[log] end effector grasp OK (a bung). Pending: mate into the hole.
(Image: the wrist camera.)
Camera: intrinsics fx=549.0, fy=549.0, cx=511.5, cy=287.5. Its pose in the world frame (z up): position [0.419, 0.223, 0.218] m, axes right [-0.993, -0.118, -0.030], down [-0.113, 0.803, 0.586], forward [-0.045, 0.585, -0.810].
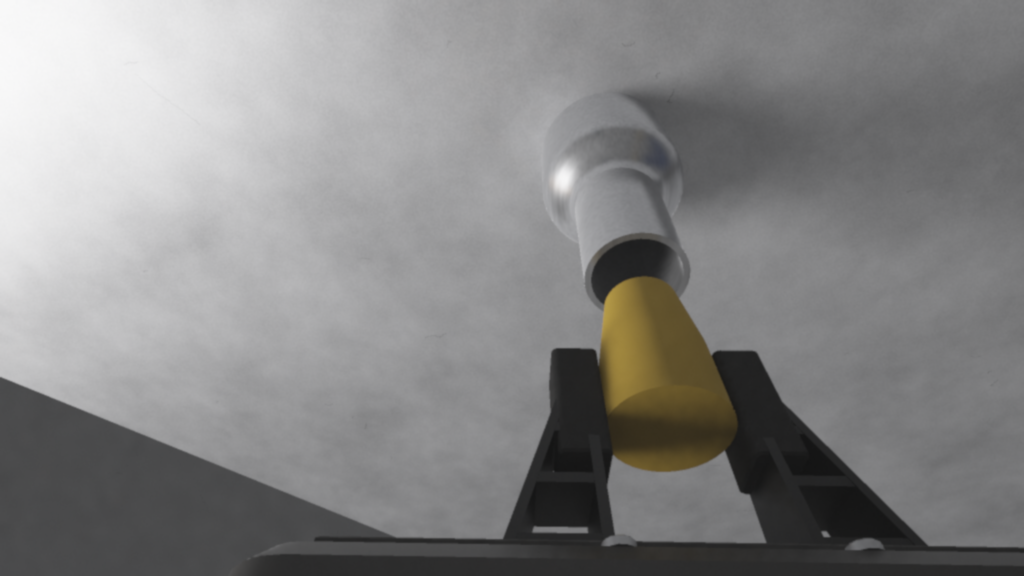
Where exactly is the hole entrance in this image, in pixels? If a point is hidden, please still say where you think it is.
[636, 278]
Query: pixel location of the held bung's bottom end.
[640, 306]
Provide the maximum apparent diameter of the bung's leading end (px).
74 px
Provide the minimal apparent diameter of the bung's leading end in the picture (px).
56 px
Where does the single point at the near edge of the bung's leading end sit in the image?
[633, 278]
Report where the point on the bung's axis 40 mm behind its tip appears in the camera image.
[667, 424]
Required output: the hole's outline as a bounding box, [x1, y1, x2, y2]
[591, 238, 683, 313]
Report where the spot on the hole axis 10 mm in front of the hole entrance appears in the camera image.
[642, 299]
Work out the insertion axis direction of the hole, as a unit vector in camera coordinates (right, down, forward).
[0.03, -0.59, 0.81]
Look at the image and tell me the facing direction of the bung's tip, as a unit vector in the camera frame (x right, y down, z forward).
[0.05, -0.58, 0.81]
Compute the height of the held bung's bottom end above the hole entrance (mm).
13 mm
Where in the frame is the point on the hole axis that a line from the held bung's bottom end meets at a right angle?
[644, 305]
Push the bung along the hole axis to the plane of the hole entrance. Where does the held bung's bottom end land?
[633, 278]
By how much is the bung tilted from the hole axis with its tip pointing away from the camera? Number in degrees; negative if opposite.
+1
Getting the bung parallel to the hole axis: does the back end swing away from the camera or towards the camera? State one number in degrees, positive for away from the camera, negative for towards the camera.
+1
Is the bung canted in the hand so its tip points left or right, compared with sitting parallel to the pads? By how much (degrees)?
Right, 2°
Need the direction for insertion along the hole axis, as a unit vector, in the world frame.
[0.00, 0.00, -1.00]
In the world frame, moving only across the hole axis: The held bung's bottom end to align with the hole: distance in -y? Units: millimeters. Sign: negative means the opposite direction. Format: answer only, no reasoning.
0
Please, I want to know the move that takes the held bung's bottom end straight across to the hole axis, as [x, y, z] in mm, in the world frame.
[-0.9, -0.3, 0.0]
